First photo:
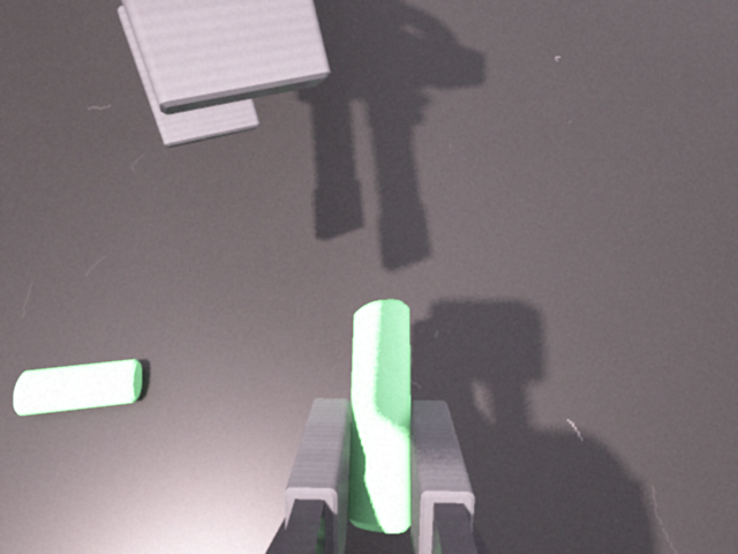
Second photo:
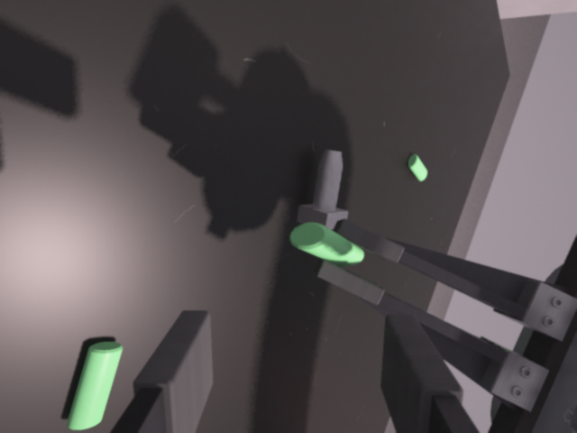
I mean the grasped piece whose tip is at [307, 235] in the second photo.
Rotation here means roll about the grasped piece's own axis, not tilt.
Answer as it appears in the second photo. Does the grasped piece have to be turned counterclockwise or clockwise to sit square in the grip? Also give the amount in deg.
Clockwise, 27°
